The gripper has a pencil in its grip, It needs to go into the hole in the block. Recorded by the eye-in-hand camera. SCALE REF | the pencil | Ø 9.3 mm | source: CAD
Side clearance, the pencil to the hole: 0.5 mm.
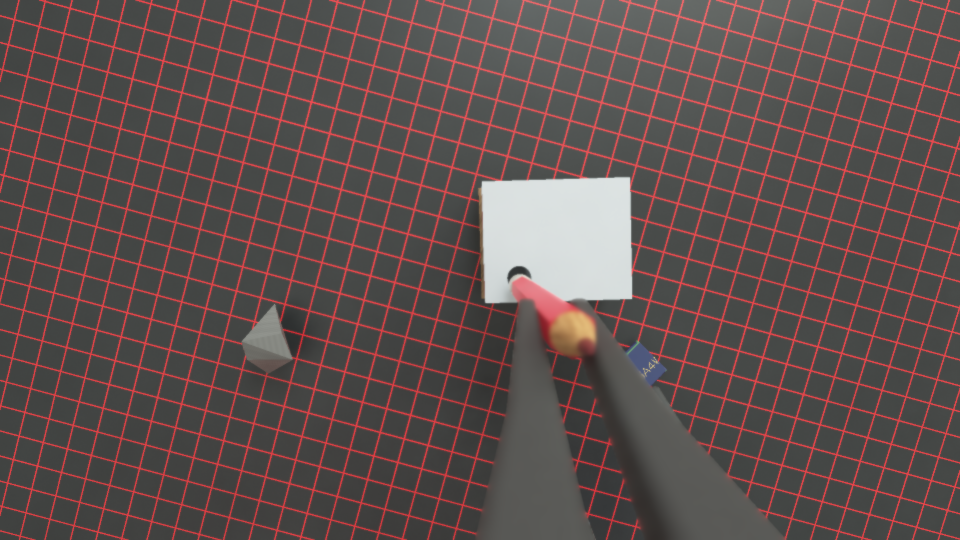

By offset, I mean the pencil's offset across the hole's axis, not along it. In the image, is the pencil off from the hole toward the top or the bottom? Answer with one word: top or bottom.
bottom
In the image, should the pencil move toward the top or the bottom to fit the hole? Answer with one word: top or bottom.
top
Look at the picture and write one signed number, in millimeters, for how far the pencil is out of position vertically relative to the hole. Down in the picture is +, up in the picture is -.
+3 mm
